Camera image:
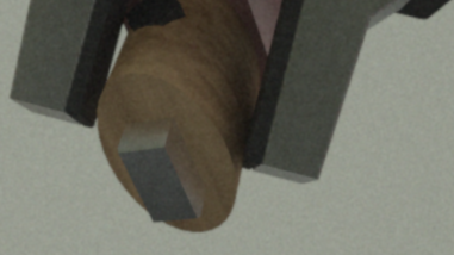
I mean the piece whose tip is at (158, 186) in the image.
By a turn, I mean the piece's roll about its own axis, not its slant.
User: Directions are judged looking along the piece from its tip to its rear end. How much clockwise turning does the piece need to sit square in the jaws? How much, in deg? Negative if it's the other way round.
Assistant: 29
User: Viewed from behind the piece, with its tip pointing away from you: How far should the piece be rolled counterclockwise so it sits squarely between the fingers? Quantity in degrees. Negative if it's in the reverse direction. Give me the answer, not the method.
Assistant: 29
